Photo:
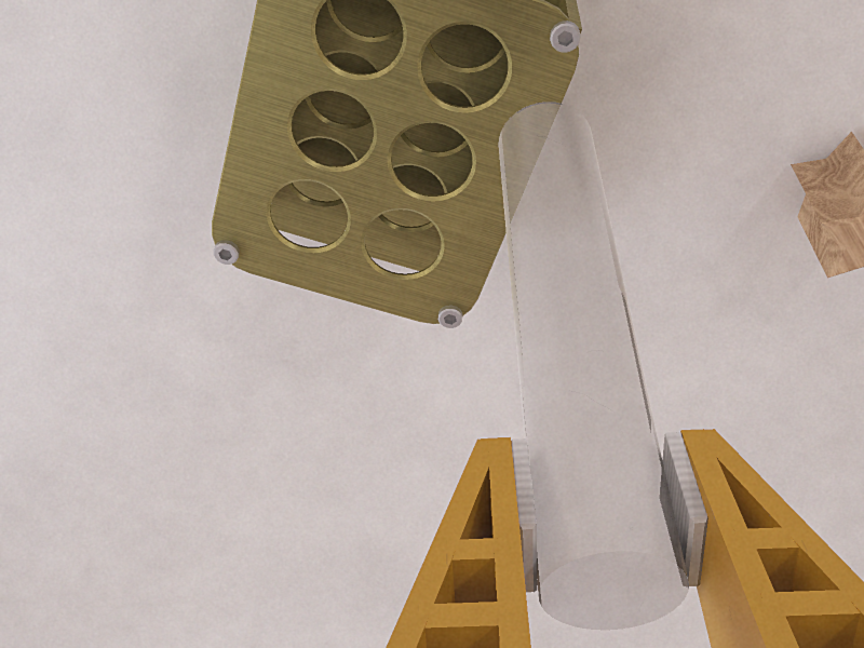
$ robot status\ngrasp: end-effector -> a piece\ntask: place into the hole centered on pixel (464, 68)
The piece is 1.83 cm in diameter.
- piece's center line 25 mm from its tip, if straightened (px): (550, 202)
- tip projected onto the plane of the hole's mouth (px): (537, 62)
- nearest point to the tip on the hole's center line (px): (459, 146)
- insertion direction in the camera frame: [0.05, -0.60, 0.80]
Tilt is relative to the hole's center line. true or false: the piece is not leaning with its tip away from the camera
true
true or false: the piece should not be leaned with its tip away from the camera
false
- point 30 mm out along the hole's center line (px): (460, 124)
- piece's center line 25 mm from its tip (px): (556, 218)
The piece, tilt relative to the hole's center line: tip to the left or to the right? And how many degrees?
2.7° left
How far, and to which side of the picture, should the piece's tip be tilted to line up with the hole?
2.7° to the right
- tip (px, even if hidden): (544, 140)
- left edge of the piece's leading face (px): (502, 142)
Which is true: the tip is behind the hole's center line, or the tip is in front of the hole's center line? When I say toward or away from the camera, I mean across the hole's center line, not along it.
in front
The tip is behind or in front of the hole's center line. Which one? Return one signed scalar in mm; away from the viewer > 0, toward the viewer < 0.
-1
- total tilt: 8.0°
